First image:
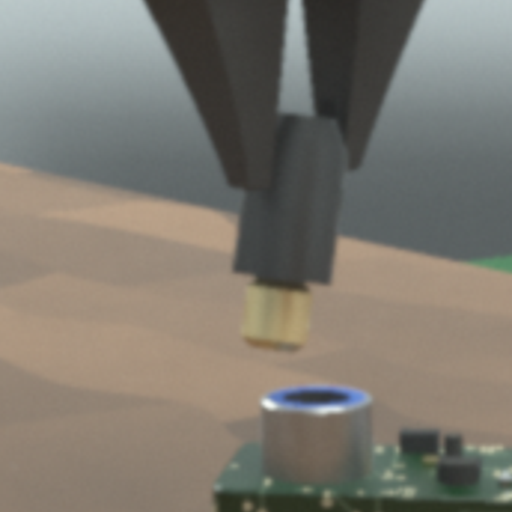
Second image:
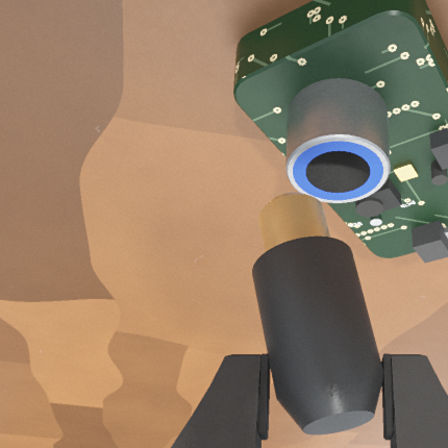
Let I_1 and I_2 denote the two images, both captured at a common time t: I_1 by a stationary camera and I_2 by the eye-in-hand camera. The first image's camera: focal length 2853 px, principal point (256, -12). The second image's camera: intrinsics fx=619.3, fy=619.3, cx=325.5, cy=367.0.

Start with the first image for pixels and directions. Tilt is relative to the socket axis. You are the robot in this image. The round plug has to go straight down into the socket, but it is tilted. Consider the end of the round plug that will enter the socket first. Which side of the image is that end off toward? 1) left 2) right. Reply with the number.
1
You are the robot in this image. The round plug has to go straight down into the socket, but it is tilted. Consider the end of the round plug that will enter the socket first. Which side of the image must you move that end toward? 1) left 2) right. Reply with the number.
2
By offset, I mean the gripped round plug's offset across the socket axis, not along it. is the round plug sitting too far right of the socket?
no
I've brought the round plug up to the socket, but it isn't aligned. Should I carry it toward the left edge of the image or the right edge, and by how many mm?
The right edge, 9 mm
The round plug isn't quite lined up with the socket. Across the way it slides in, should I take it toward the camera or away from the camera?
away
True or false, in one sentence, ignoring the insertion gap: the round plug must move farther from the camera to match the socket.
True, it must move farther from the camera.
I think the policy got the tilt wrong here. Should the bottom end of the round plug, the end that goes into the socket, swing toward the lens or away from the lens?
away
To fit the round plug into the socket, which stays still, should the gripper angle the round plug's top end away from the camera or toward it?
Angle the top end 9 degrees toward the camera.
